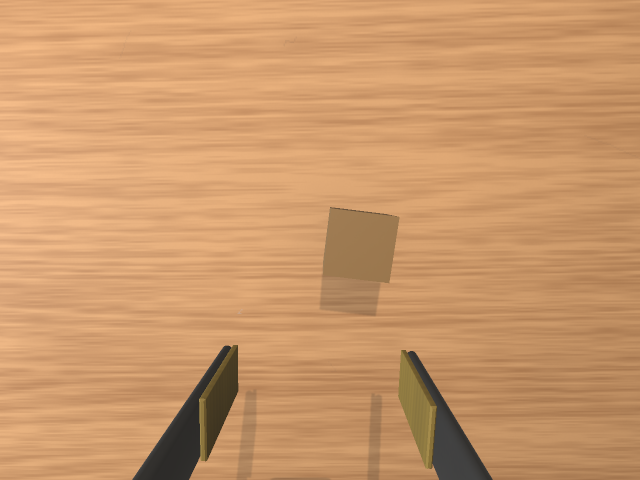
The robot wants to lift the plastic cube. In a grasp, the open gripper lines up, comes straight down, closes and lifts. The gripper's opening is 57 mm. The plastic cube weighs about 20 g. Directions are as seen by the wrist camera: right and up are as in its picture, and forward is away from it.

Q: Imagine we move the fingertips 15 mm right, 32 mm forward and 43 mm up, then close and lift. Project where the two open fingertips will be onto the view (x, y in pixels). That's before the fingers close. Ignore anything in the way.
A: (290, 244) and (414, 247)

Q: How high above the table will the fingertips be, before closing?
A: 16 mm

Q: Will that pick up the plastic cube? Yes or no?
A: Yes

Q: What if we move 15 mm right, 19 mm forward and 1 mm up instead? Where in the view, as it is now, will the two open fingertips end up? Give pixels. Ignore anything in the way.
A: (286, 346) and (424, 350)

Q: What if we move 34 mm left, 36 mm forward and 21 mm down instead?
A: (186, 381) and (307, 385)
